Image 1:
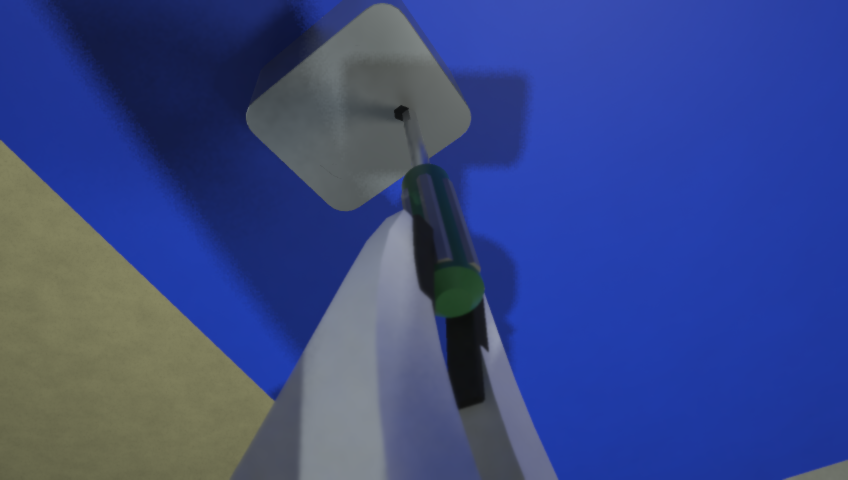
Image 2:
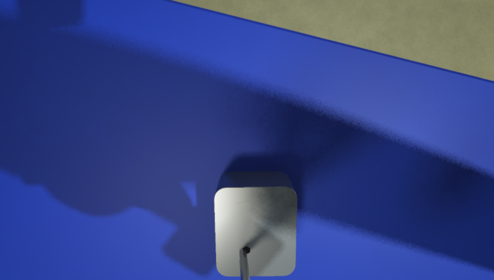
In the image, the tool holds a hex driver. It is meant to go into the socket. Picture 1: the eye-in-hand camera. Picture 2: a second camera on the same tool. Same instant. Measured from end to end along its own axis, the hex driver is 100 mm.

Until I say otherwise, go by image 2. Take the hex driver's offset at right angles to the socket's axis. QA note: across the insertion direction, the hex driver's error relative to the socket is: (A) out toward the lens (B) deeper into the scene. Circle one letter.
B
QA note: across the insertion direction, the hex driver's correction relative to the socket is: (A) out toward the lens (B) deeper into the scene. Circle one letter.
A
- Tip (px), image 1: (409, 116)
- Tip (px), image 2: (242, 252)
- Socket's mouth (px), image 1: (402, 113)
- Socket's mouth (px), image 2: (246, 250)
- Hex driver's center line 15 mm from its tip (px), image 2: (244, 265)
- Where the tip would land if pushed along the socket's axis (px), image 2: (242, 252)
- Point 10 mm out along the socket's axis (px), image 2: (246, 258)
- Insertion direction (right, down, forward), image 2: [0.00, -0.18, 0.98]
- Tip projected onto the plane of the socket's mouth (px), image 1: (409, 115)
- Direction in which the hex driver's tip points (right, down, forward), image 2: [-0.06, -0.19, 0.98]
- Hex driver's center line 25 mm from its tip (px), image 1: (416, 145)
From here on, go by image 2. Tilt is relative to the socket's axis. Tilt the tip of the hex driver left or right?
Right
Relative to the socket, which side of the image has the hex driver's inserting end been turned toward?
Left
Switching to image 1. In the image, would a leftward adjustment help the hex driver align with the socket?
Yes
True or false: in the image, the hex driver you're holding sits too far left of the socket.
False
